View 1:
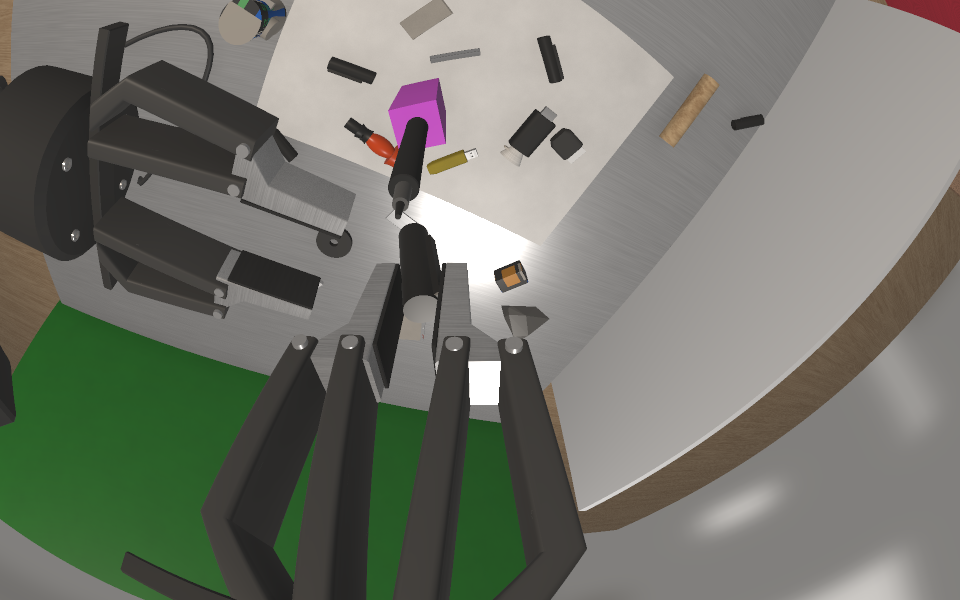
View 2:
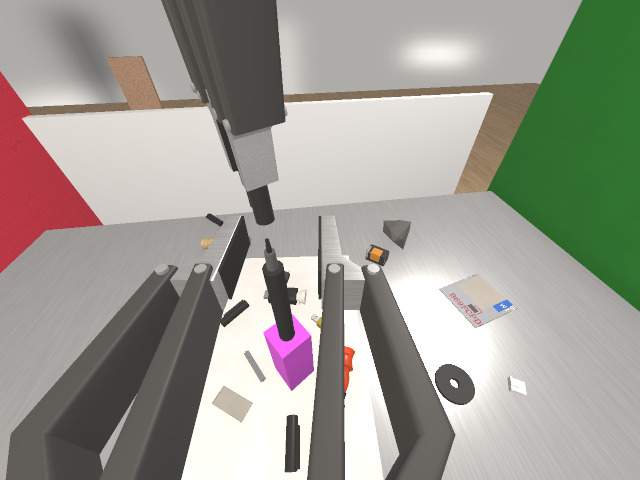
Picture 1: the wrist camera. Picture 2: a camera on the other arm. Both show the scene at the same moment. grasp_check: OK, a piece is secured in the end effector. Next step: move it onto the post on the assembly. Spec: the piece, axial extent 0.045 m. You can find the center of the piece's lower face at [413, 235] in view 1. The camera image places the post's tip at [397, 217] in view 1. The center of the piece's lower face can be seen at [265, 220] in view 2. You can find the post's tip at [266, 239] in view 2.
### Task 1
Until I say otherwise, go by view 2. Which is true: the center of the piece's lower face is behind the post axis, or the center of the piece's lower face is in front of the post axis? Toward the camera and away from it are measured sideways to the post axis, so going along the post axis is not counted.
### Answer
Behind

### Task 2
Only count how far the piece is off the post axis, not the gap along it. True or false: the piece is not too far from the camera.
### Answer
False

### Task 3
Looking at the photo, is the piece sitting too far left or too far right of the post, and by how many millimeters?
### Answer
Too far right, 1.7 mm

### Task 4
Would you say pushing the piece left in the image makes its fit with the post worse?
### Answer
No

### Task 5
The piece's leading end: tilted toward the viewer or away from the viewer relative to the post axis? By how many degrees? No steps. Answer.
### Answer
7° toward

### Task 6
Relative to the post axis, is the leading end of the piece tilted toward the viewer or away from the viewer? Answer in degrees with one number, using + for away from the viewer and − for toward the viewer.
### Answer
-7

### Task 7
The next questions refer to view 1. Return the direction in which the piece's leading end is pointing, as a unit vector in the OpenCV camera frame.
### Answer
[-0.20, -0.67, 0.72]

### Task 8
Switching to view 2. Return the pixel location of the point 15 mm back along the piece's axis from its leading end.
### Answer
[260, 200]

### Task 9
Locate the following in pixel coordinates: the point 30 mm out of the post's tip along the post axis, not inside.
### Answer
[258, 202]

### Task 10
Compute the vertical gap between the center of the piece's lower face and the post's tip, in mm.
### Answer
9.8

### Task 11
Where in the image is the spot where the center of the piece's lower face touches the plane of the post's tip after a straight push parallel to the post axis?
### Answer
[267, 231]

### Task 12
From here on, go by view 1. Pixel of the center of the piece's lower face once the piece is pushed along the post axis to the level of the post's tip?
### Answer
[414, 223]
